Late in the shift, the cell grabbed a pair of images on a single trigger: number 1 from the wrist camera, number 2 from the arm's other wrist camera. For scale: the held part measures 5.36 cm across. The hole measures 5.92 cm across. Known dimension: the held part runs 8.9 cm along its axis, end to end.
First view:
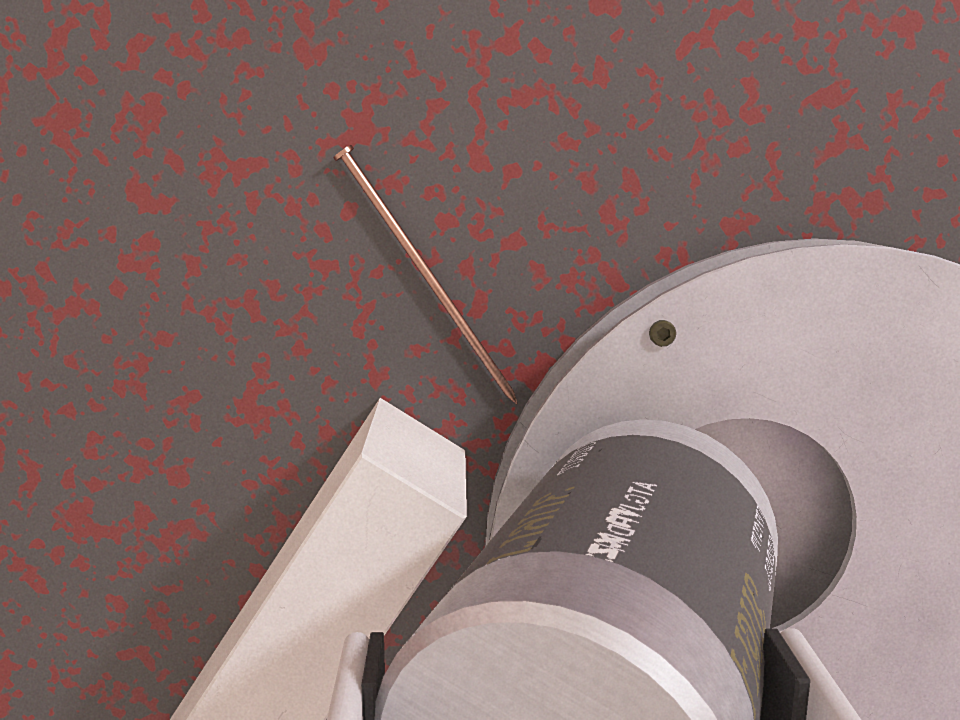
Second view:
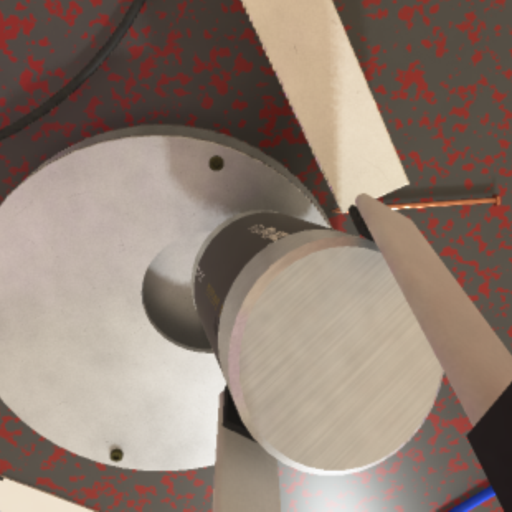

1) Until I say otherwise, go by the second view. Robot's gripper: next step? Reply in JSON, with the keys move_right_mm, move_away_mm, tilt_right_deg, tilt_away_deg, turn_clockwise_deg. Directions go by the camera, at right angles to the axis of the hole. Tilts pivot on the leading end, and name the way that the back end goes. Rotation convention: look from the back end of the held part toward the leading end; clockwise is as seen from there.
{"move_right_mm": -19.7, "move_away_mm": 16.9, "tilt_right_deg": -10, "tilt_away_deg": 20, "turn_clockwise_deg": 0}
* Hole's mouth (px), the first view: (737, 533)
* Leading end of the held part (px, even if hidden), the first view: (654, 530)
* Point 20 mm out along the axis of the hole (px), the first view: (764, 569)
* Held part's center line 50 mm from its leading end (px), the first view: (605, 643)
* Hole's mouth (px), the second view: (211, 294)
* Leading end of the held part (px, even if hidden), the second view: (258, 278)
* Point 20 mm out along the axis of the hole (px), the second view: (209, 323)
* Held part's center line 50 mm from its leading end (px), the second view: (296, 311)
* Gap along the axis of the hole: 0.016 m
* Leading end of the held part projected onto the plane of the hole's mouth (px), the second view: (256, 257)
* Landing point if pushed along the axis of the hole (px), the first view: (639, 503)
